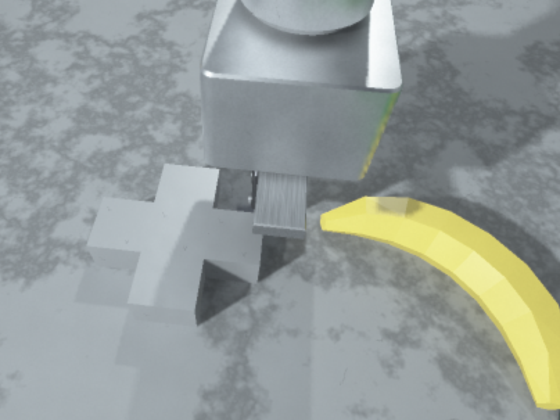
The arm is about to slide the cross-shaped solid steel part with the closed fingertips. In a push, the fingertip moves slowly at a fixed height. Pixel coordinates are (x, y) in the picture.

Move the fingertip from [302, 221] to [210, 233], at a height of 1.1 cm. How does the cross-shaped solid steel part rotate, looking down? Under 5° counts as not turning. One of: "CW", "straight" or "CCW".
straight
